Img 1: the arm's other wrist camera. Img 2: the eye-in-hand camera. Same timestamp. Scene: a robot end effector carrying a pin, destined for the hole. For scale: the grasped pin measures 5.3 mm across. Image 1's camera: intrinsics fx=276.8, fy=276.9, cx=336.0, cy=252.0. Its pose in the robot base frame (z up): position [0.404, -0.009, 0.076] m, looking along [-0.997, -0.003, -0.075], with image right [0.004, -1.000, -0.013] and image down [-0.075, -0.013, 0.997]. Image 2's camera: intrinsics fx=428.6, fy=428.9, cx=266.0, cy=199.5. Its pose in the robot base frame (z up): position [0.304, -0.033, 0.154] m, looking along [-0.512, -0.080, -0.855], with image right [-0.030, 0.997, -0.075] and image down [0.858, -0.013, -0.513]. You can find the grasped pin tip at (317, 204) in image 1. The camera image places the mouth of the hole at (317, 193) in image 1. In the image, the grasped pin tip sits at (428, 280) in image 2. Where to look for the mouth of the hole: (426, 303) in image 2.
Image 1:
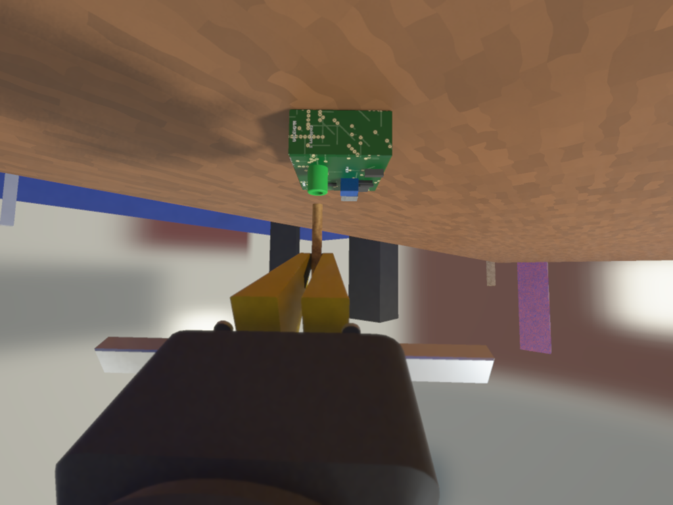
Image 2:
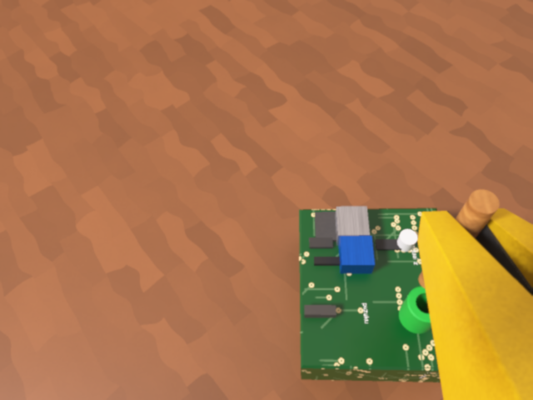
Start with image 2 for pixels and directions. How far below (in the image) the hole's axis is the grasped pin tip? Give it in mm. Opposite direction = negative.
-4.8

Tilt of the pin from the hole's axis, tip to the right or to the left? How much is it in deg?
0°
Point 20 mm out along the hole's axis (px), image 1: (316, 232)
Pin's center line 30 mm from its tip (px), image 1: (316, 262)
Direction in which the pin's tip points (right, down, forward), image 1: [0.01, -1.00, 0.08]
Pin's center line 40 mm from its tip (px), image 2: (480, 206)
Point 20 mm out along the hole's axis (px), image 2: (447, 277)
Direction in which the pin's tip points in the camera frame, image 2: [0.07, 0.51, 0.86]
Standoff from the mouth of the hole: 4.7 mm
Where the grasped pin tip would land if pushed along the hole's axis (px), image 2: (424, 286)
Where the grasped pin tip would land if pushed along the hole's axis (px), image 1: (317, 195)

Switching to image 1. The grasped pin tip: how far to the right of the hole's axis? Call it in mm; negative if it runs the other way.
0.2
